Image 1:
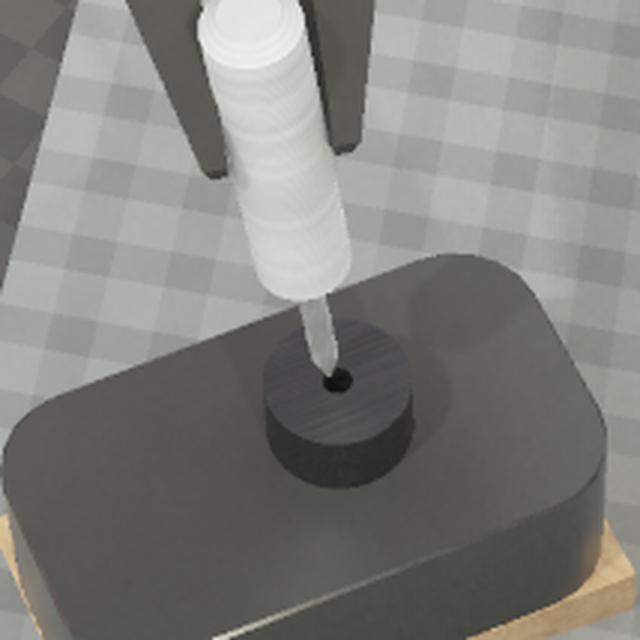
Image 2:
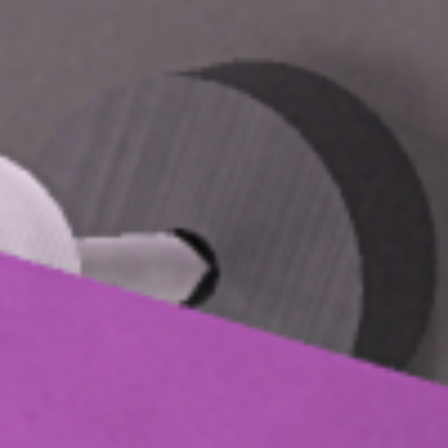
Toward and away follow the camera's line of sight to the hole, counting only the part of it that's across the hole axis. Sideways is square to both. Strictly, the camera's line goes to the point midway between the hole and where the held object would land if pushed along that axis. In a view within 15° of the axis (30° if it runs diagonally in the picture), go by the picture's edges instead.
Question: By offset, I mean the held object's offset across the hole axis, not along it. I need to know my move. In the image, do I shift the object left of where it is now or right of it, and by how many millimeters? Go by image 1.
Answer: Right of it, 1 mm
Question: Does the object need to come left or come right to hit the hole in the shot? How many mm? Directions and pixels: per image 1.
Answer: Right, 1 mm
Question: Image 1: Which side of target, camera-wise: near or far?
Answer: Far.
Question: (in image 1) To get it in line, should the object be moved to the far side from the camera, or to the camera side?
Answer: To the camera side, 1 mm.
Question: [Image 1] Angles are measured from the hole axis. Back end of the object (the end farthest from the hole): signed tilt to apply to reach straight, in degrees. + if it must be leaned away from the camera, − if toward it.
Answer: 2°
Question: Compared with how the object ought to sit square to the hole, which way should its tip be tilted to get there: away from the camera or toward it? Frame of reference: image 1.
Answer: Toward it
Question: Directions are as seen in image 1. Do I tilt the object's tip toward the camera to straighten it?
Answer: Yes.
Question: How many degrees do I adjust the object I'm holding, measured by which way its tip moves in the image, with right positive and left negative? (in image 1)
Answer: -5°
